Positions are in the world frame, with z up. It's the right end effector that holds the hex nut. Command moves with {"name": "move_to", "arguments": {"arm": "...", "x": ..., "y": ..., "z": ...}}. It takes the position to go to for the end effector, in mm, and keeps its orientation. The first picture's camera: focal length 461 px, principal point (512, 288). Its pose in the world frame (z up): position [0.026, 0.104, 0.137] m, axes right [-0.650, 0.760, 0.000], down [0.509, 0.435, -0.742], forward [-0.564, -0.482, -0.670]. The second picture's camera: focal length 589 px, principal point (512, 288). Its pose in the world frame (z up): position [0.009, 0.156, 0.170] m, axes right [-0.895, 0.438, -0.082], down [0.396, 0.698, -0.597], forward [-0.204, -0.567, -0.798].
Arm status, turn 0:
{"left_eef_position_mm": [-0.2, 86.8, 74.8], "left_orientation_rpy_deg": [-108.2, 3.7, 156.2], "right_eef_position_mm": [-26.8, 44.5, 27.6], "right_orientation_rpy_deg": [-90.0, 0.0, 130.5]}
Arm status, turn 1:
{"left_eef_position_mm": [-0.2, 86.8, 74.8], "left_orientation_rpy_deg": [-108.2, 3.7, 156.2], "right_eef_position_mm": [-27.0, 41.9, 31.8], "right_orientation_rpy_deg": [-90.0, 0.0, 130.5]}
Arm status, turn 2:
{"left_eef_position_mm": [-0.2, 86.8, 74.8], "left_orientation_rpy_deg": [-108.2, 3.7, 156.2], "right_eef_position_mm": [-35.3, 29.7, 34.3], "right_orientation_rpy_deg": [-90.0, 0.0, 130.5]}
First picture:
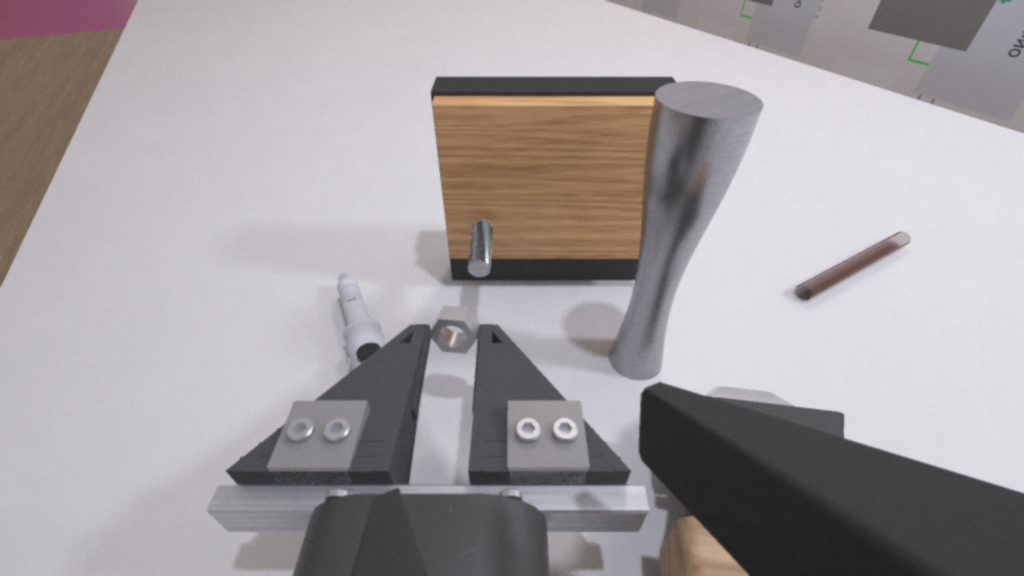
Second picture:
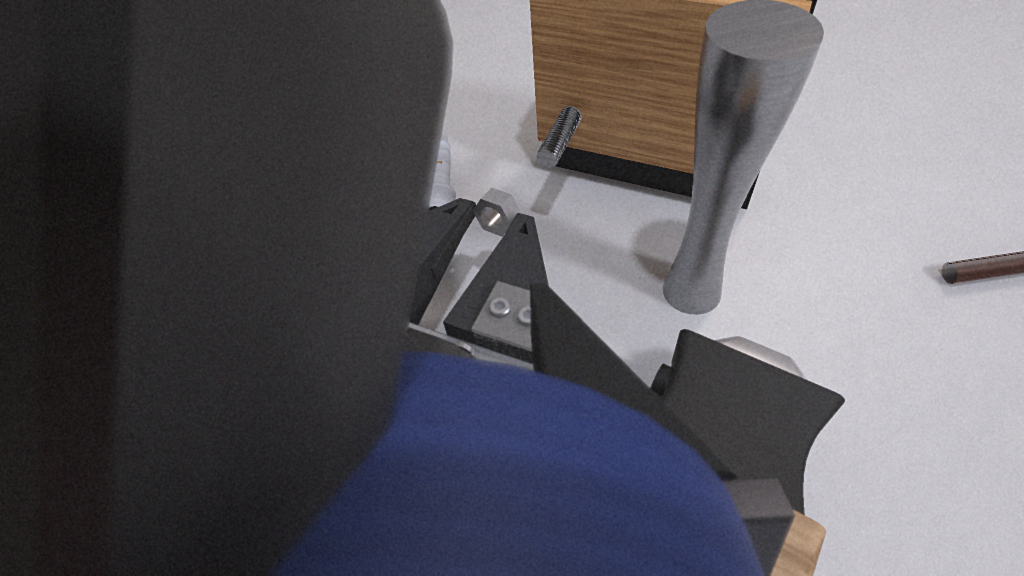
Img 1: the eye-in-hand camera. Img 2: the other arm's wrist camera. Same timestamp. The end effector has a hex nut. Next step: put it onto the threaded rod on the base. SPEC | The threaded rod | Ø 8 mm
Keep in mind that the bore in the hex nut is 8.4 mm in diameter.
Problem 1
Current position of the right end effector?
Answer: [-35.3, 29.7, 34.3]
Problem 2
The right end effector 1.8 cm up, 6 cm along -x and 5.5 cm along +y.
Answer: {"name": "move_to", "arguments": {"arm": "right", "x": -95.3, "y": 84.7, "z": 52.3}}
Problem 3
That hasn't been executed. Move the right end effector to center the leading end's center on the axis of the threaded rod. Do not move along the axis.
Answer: {"name": "move_to", "arguments": {"arm": "right", "x": -38.8, "y": 33.7, "z": 34.6}}
